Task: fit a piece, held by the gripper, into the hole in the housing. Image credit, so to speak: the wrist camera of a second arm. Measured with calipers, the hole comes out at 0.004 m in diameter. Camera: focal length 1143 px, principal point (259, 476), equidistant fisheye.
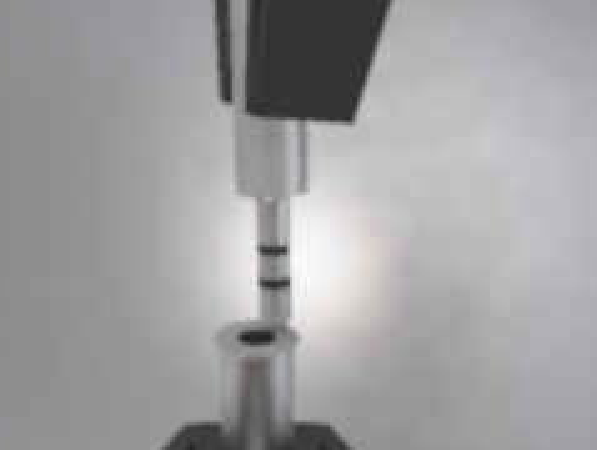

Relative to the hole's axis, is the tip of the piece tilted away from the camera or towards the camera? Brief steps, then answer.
Tip at (275, 323)
20 mm back along its center line: (270, 133)
If it were straight, that would be at (276, 138)
The difference has a component of 5.9 px away from the camera
At about 2.59 px/mm, that's 5.9 / 2.59 = 2.3 mm
Its back end leans asin(2.3 / 20) = 7° that way, so its tip points towards the camera
=> Towards
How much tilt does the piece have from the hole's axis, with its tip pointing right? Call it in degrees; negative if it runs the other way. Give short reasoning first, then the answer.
Tip at (275, 323)
20 mm back along its center line: (270, 133)
If it were straight, that would be at (276, 138)
The difference has a component of 5.9 px left
At about 10.15 px/mm, that's 5.9 / 10.15 = 0.6 mm
Its back end leans asin(0.6 / 20) = 2° that way, so its tip points right
=> +2
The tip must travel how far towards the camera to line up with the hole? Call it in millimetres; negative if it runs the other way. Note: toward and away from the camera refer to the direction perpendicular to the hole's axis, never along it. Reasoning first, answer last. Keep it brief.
Tip at (275, 323), hole at (256, 338)
Gap along the axis ≈ 0.3 mm
Pushed straight in, it lands at (275, 325)
Its miss has a component of 12.4 px away from the camera
Scale that way ≈ 4.04 px/mm
Offset = 12.4 / 4.04 = 3.1 mm
=> +3.1
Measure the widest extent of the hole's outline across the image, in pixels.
39 px
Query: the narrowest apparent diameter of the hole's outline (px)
16 px
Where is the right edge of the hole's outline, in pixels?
(276, 338)
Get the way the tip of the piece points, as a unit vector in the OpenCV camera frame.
[0.03, 0.90, 0.43]
